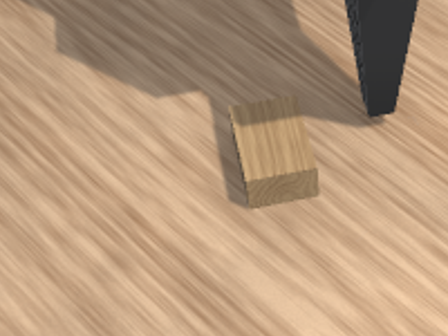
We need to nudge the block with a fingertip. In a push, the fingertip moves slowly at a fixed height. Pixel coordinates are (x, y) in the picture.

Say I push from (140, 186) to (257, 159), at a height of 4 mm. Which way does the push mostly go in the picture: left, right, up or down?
right

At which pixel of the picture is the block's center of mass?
(273, 150)

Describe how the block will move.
It slides along with almost no turn.
